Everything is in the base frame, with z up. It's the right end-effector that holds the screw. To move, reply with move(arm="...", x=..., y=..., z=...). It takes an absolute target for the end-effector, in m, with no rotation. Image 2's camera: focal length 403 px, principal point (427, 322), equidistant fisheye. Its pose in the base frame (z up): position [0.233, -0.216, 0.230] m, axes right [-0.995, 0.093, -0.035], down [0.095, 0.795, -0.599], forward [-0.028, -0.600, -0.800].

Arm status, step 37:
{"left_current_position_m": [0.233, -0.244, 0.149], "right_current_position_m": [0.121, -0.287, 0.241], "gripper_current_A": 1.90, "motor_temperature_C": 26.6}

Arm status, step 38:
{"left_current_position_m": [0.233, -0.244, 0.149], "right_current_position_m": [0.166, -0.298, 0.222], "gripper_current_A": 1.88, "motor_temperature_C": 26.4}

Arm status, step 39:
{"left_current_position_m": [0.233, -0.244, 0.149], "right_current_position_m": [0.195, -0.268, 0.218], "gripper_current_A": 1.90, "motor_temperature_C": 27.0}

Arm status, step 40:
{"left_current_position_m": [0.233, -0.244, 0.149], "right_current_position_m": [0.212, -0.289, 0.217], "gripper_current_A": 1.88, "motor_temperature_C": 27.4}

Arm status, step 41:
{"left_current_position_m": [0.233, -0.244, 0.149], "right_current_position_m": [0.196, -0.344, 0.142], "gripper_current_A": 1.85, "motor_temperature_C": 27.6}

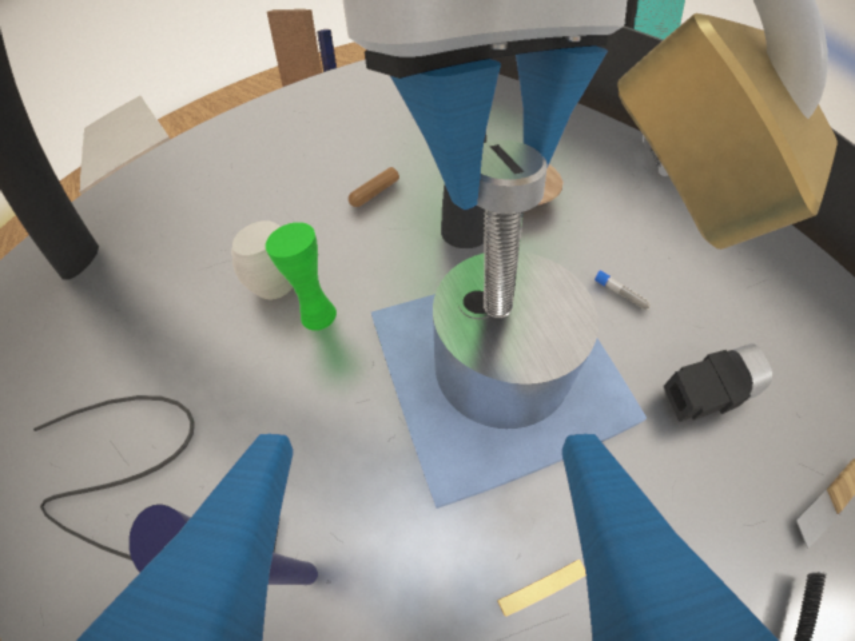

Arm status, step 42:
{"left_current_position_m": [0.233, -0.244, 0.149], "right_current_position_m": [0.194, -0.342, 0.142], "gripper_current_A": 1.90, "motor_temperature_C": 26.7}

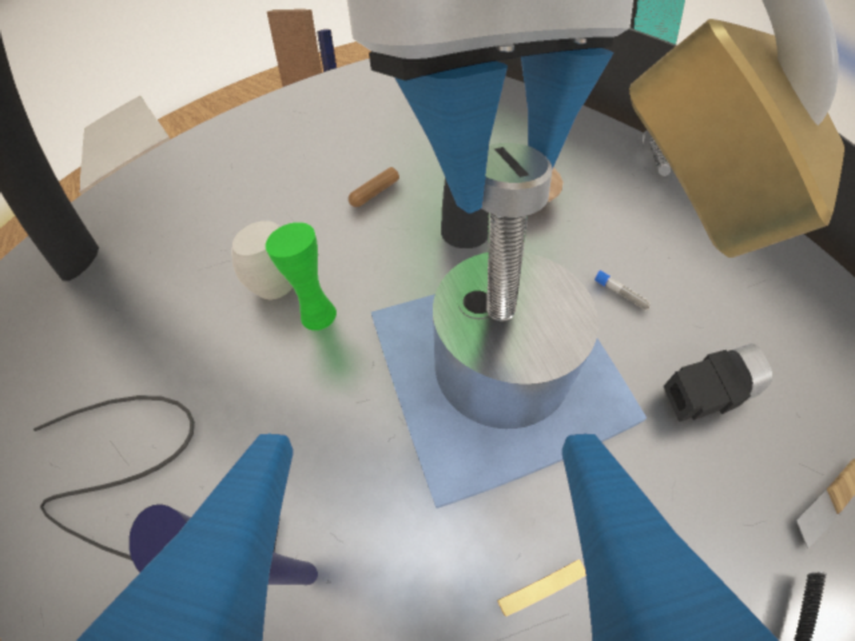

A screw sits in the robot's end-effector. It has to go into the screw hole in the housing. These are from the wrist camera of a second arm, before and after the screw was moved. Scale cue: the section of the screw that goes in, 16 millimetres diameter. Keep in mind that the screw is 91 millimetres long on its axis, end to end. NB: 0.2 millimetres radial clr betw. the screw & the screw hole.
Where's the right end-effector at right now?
[0.194, -0.342, 0.142]

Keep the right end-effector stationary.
move(arm="right", x=0.194, y=-0.342, z=0.142)
